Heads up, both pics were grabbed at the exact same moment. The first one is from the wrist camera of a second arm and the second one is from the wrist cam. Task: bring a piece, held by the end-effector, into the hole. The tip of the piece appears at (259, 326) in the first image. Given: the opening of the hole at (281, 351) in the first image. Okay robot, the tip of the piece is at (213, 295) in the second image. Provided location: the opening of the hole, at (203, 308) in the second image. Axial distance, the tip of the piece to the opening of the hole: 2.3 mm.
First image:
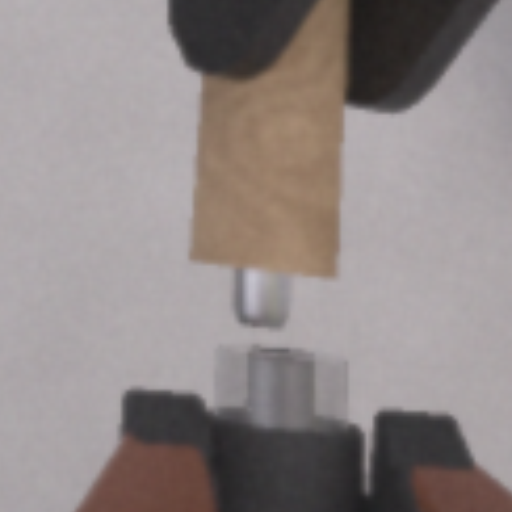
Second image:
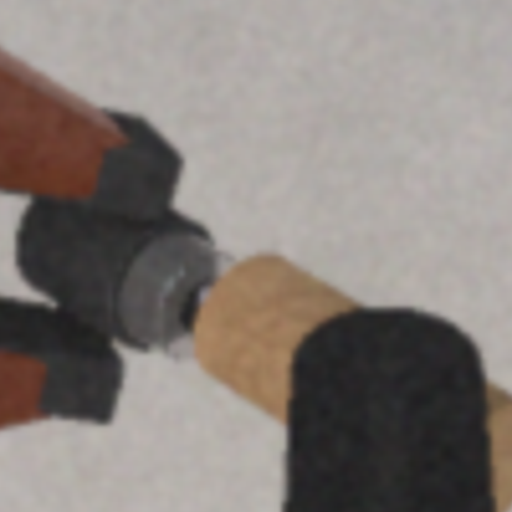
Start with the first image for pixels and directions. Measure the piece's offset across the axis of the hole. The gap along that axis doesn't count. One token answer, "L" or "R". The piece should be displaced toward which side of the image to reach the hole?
R
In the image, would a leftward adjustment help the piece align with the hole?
No
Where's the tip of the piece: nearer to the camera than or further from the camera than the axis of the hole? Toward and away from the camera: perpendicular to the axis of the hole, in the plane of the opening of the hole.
nearer
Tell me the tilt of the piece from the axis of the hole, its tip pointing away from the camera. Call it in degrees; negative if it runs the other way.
-1
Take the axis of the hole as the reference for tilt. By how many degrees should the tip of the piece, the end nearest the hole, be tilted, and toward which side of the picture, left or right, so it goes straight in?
2° to the right
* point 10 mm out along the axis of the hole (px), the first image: (282, 245)
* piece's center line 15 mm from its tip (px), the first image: (267, 169)
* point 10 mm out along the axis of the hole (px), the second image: (266, 344)
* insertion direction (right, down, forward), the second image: [-0.71, -0.42, 0.57]
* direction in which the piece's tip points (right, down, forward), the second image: [-0.70, -0.45, 0.55]
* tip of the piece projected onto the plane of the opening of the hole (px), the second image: (199, 287)
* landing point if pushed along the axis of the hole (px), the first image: (259, 350)
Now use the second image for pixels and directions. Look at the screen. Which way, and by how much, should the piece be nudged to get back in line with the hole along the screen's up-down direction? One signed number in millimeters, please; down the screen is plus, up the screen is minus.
+1.7 mm
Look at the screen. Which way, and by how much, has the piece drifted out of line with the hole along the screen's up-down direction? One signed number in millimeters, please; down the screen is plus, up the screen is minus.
-1.7 mm
